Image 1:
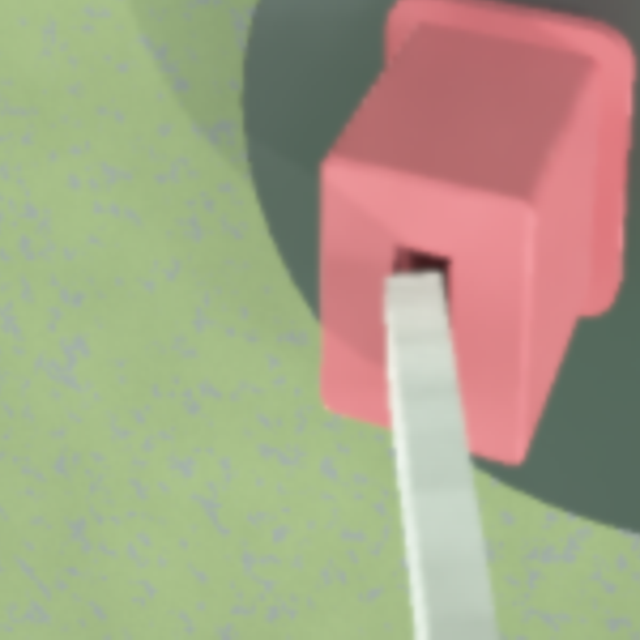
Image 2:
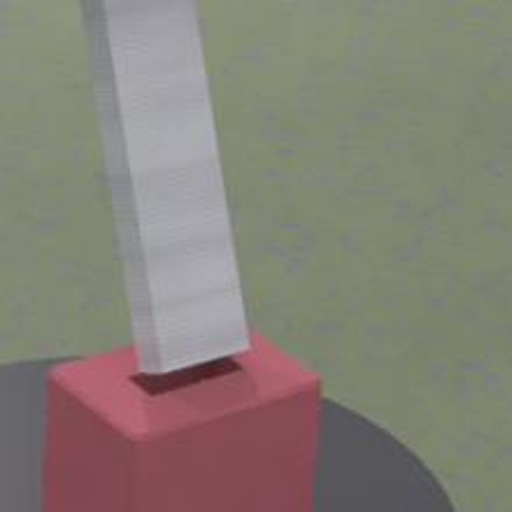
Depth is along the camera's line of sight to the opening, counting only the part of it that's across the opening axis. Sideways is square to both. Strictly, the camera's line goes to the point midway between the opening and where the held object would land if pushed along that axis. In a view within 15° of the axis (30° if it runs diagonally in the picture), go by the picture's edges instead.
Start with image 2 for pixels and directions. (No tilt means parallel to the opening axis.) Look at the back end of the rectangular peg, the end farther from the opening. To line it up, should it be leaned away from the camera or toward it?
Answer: Toward it
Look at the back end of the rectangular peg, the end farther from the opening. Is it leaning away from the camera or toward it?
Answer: Away
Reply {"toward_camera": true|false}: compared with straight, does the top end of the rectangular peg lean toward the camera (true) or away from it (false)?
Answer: {"toward_camera": false}
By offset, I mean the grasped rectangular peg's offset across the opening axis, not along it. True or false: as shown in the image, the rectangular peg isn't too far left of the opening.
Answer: True
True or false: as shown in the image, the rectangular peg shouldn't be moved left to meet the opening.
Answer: False
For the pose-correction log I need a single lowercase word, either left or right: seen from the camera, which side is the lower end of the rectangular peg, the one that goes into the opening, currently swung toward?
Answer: right
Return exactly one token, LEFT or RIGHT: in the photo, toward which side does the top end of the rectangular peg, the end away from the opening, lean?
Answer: LEFT
